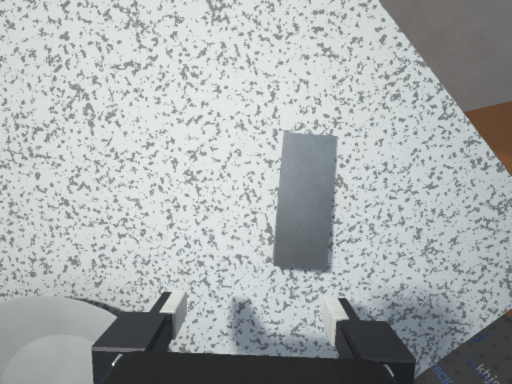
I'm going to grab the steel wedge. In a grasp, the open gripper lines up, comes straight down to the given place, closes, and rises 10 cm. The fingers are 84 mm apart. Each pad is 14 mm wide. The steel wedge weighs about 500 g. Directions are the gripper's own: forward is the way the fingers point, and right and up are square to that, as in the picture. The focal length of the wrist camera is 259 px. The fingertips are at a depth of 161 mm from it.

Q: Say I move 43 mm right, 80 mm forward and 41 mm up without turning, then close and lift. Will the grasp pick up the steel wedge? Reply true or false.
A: true

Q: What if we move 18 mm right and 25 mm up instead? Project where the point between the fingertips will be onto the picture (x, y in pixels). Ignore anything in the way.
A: (285, 268)

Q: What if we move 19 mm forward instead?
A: (254, 289)

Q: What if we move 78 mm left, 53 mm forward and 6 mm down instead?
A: (161, 272)

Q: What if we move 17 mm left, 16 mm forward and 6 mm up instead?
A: (230, 283)
